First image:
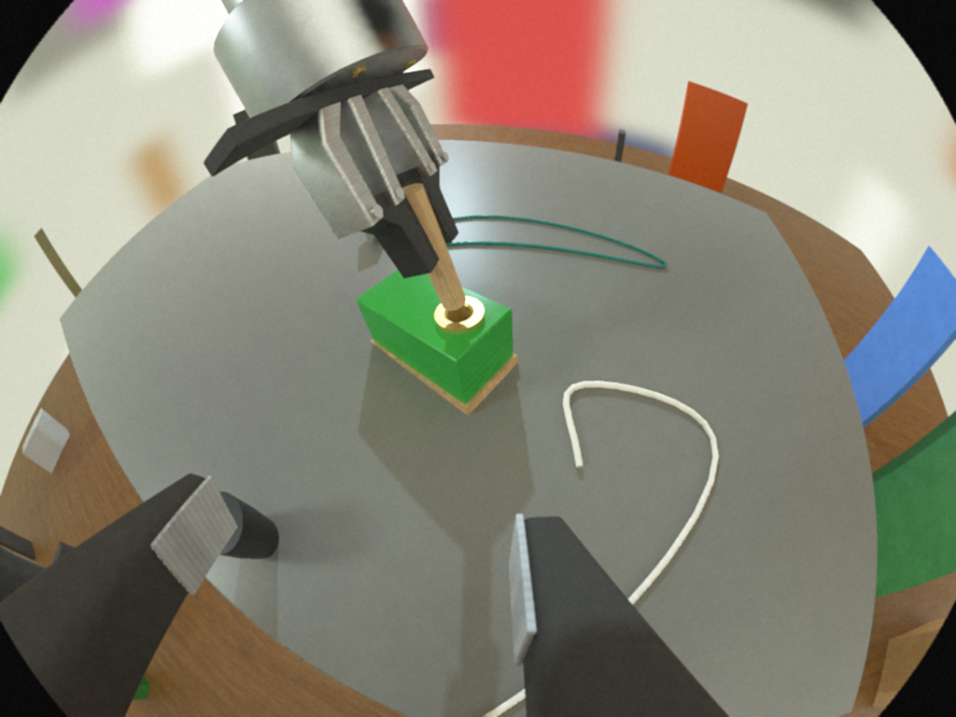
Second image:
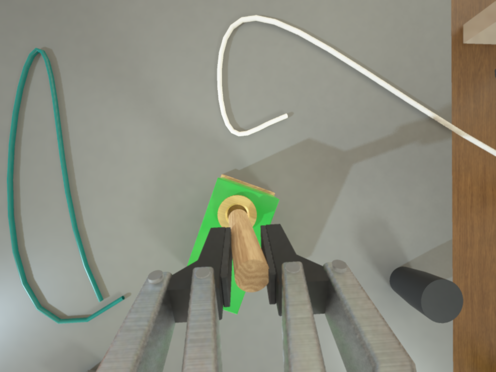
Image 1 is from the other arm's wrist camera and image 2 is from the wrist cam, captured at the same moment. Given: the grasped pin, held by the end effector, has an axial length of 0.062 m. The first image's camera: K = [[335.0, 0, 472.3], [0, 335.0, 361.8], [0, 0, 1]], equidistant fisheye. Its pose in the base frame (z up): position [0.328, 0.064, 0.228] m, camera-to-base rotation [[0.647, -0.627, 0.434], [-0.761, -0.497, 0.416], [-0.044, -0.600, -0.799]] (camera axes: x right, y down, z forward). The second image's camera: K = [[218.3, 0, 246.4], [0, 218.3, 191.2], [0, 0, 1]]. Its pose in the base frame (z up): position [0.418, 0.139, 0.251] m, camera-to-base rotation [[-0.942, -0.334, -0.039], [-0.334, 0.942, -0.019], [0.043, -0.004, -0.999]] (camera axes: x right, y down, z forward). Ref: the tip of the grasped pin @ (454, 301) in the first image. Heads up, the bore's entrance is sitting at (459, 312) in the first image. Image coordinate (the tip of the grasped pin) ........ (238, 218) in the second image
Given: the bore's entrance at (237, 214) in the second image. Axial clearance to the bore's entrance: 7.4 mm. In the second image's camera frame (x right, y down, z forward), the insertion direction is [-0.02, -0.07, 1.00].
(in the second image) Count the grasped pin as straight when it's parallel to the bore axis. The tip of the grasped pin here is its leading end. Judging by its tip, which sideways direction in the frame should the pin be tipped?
Right
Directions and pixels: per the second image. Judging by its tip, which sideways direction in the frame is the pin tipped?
Left
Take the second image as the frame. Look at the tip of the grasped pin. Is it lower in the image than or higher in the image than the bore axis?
lower
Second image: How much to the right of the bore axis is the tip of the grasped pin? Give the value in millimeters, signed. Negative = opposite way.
0.9
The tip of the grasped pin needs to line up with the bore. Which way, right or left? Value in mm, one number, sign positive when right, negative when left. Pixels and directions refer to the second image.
-0.9
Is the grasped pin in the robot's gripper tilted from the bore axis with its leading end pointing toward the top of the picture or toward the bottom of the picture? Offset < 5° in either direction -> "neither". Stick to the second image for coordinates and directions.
up
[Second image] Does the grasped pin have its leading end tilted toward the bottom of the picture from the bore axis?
no
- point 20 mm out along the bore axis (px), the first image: (453, 280)
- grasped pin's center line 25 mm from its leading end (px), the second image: (242, 234)
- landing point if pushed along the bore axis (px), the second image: (238, 216)
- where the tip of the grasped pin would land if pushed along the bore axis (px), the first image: (456, 312)
